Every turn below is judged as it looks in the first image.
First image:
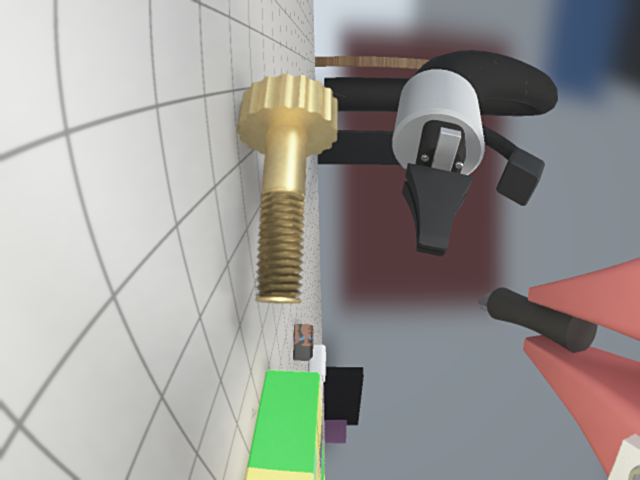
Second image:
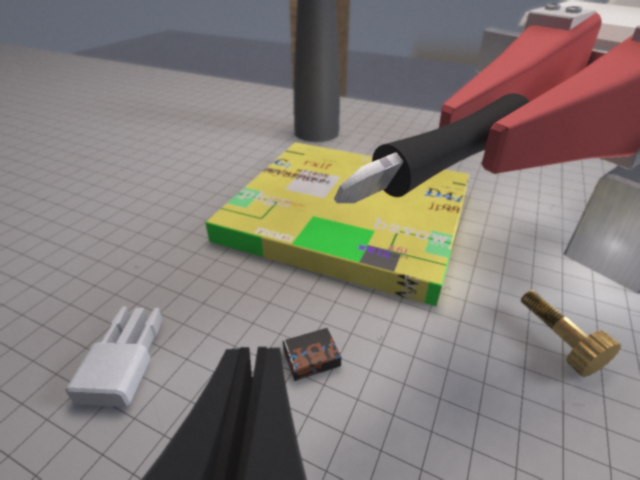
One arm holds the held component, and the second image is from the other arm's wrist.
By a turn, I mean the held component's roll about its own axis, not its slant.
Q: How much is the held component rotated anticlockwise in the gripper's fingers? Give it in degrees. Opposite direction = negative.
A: 27
